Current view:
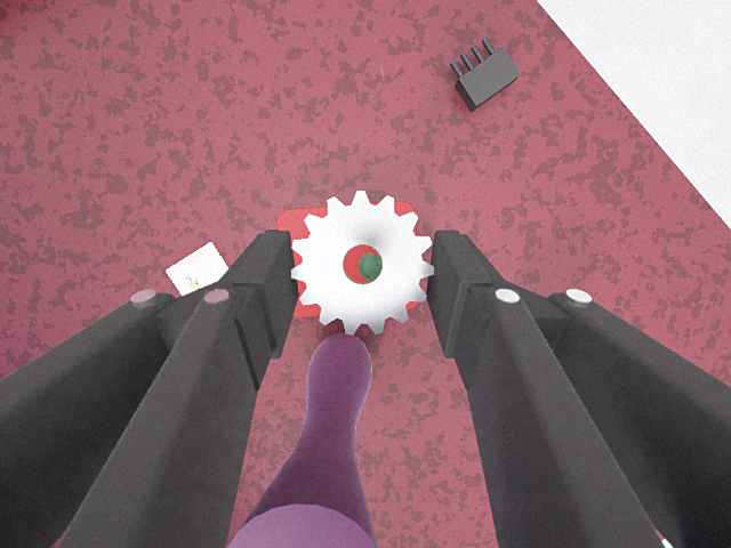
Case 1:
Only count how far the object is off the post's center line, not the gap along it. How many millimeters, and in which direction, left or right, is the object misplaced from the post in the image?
3.9 mm, left

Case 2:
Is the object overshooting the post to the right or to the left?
left

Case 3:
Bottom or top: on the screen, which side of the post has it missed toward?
top

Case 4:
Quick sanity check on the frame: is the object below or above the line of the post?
Above
